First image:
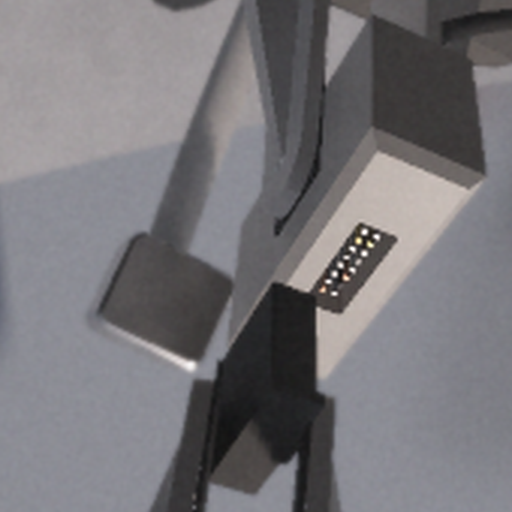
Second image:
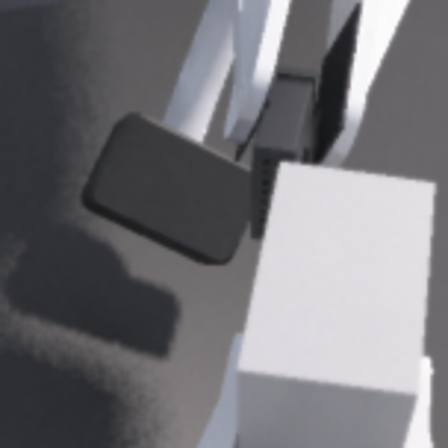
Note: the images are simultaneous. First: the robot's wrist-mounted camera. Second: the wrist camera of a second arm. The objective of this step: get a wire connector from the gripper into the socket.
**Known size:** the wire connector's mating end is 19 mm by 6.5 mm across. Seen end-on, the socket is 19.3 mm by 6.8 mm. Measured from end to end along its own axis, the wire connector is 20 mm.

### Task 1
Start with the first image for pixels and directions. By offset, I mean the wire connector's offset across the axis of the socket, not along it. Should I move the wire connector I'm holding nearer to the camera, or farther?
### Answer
I should move it farther.
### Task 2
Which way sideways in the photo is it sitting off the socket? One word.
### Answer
left
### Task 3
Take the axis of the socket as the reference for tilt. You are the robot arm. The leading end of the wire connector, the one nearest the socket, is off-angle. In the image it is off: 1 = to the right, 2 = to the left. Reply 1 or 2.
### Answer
2
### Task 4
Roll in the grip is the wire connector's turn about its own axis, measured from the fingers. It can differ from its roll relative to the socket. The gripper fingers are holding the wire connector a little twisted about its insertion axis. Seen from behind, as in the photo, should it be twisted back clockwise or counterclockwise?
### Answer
Counterclockwise
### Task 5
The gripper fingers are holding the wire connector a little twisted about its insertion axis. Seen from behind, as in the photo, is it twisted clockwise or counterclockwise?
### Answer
Clockwise
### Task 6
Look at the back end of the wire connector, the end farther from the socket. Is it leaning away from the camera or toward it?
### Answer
Toward it
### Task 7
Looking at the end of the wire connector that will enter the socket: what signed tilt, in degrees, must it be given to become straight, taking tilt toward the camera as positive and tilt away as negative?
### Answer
3°
